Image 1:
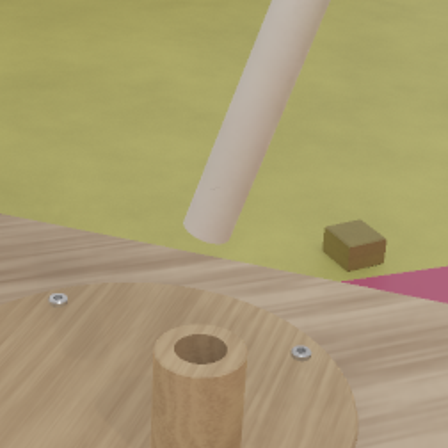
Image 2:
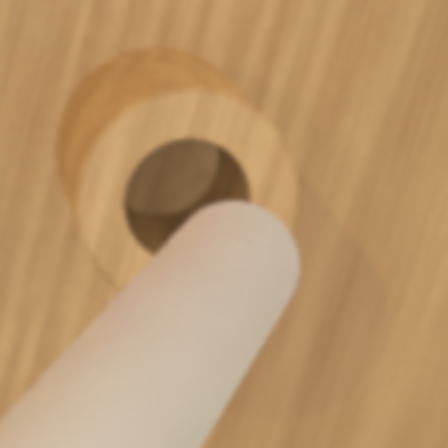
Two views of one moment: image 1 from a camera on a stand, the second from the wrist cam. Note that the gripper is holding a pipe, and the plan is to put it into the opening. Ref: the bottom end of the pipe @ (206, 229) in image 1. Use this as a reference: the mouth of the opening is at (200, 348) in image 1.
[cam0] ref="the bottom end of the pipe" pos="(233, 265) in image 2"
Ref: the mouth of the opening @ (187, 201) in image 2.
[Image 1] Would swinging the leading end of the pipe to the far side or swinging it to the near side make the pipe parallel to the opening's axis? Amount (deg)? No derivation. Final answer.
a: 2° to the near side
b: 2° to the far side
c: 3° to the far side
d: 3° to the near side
a

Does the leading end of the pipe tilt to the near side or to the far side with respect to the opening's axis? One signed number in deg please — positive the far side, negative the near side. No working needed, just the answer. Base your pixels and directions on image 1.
2

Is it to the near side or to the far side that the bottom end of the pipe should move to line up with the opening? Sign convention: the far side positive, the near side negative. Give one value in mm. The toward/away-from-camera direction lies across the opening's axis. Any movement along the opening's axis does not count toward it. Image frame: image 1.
0.8

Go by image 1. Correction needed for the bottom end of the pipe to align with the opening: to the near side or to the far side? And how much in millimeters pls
0.8 mm to the far side

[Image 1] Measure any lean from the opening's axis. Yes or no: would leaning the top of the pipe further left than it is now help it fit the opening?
yes

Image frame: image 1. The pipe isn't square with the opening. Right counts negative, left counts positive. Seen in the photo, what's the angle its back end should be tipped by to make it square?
17°
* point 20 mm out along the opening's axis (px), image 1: (205, 267)
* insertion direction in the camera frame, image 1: [-0.07, 0.91, 0.40]
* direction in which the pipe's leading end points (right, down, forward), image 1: [-0.36, 0.85, 0.39]
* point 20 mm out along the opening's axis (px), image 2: (217, 250)
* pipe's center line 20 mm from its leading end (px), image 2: (187, 327)
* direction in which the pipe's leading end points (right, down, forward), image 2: [0.30, -0.34, 0.89]
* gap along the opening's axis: 29.2 mm
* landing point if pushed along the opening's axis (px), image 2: (187, 192)
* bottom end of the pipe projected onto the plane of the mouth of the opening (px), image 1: (200, 350)
